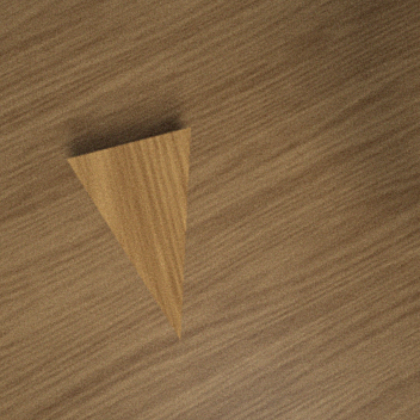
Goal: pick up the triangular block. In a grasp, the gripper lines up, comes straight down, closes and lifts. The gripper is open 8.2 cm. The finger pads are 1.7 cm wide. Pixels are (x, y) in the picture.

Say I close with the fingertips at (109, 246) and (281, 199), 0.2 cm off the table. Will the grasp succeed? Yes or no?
Yes
